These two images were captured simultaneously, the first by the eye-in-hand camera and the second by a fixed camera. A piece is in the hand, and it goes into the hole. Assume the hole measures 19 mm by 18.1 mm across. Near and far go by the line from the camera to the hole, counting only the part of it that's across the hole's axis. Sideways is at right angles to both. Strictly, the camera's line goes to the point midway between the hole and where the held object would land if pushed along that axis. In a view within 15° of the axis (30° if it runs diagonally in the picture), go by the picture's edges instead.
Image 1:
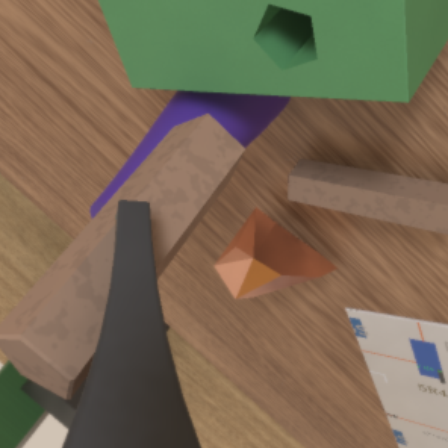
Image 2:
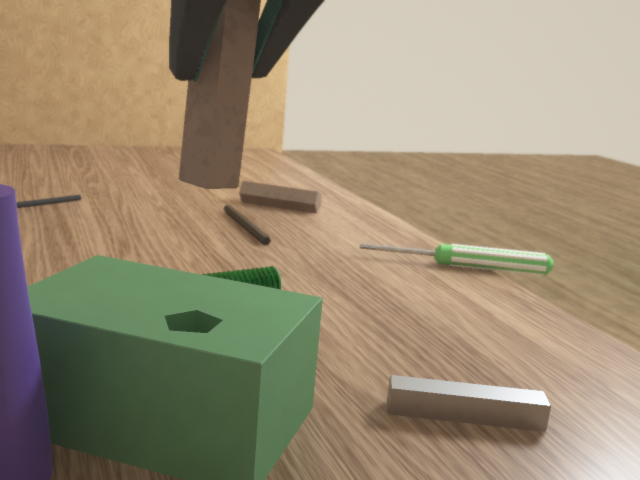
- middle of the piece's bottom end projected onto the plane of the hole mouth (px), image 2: [203, 324]
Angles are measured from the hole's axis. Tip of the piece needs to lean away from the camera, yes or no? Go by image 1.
No
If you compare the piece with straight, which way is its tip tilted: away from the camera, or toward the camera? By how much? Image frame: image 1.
Away from the camera, 3 degrees
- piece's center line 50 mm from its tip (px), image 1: [78, 310]
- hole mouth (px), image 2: [192, 321]
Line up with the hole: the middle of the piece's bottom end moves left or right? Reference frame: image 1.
left
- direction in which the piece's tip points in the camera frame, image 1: [0.51, -0.68, 0.52]
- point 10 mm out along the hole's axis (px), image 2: [193, 292]
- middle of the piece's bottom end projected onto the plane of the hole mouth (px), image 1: [300, 40]
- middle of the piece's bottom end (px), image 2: [209, 182]
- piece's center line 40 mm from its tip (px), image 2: [224, 45]
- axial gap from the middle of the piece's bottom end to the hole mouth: 46.0 mm
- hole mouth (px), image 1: [285, 38]
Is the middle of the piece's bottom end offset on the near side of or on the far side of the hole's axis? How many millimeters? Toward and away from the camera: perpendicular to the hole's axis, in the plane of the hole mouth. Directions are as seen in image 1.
near side, 2.6 mm
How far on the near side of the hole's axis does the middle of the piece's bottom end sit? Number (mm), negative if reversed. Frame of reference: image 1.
2.6
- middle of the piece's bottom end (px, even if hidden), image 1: [210, 146]
